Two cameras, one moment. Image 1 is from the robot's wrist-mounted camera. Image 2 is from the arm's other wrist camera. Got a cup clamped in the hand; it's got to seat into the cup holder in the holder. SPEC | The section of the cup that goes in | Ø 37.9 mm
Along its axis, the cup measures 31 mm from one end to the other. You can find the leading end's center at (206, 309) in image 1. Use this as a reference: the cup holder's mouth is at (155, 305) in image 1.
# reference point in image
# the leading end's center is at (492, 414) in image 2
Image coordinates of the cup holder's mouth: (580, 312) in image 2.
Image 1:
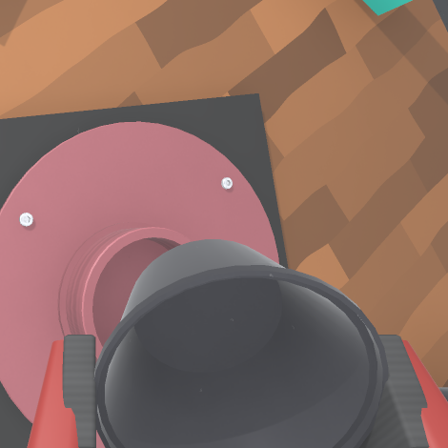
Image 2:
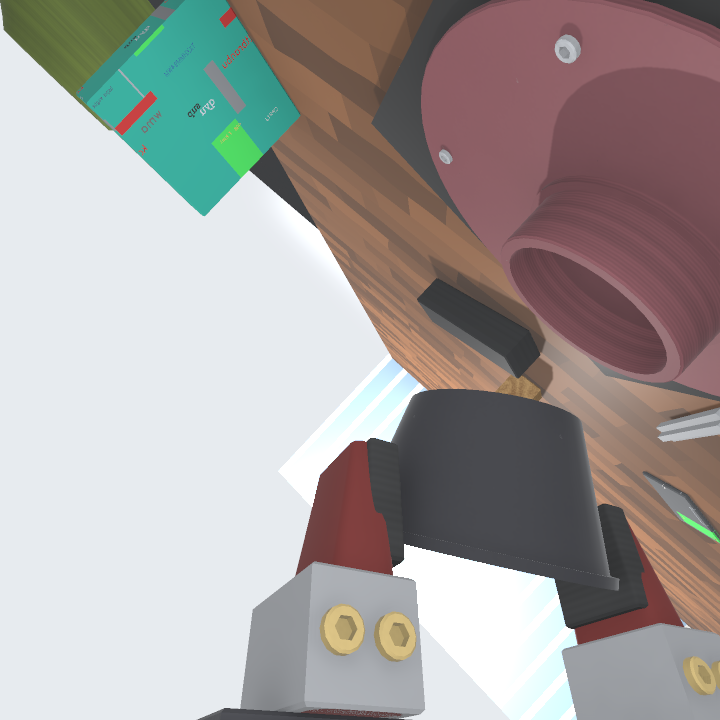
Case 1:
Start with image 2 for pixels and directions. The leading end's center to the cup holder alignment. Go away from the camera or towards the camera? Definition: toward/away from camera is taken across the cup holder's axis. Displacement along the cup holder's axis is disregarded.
Towards
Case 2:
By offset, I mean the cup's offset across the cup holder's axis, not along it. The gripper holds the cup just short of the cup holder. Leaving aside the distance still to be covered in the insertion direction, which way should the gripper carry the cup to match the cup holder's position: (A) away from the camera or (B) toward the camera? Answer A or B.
B
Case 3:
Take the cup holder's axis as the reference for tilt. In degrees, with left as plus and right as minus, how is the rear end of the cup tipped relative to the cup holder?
-32.8°
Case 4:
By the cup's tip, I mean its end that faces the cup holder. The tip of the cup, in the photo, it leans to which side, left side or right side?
left
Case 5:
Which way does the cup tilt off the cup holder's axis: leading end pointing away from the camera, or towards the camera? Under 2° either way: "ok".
Away
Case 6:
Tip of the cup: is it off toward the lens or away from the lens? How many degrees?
Away from the lens, 9.3°
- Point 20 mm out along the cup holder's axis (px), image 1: (193, 313)
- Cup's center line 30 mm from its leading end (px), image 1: (236, 396)
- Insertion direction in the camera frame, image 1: [-0.39, 0.04, 0.92]
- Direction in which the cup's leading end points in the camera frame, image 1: [0.00, -0.39, 0.92]
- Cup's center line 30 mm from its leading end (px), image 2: (473, 550)
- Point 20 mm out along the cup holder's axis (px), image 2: (520, 377)
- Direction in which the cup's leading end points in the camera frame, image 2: [0.21, -0.94, 0.28]
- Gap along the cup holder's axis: 30 mm
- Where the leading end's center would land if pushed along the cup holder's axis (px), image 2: (580, 319)
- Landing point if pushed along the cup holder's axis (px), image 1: (146, 298)
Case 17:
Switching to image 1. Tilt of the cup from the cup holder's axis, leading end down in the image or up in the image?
Up
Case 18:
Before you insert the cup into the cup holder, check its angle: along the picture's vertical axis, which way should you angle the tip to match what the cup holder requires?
Down
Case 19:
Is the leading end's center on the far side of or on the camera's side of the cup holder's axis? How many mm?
Camera's side, 3 mm
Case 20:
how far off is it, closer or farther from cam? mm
closer, 3 mm
